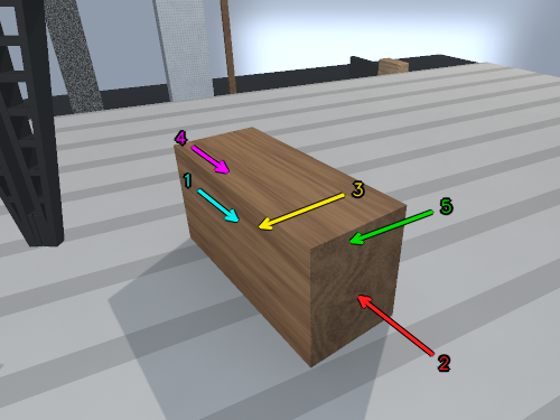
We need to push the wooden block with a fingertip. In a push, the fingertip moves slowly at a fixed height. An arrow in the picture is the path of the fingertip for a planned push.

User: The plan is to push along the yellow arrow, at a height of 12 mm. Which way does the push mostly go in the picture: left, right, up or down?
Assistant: left

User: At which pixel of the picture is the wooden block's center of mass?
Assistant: (276, 224)

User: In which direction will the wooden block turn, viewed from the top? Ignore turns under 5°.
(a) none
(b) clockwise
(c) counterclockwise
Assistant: c
